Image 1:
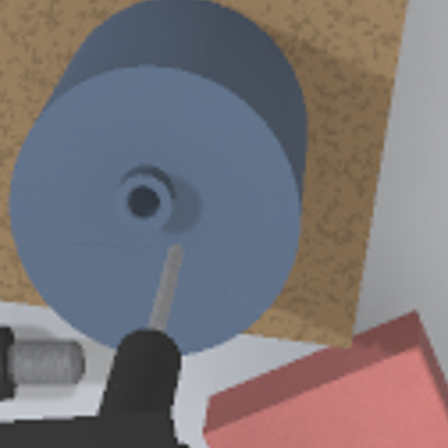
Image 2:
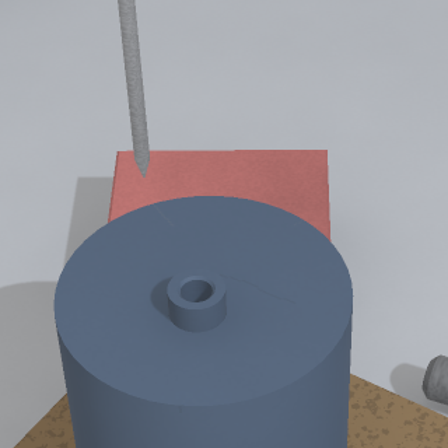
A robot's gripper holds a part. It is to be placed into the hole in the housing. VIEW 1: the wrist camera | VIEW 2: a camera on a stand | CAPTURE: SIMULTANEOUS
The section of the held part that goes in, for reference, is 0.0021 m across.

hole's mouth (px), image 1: [143, 203]
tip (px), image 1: [177, 244]
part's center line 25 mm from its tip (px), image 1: [160, 312]
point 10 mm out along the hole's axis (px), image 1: [136, 226]
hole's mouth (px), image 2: [196, 288]
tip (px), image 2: [144, 176]
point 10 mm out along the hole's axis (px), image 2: [192, 236]
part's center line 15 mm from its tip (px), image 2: [134, 85]
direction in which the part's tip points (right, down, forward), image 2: [0.03, 0.73, 0.69]
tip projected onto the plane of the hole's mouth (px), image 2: [153, 277]
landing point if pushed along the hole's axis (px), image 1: [189, 201]

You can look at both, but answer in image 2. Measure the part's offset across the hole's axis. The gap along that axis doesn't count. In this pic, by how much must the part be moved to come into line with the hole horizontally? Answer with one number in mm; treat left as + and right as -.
-6 mm

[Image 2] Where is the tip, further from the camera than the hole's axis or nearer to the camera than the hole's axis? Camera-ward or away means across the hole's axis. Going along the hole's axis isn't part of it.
further

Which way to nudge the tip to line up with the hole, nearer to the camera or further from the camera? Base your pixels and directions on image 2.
nearer
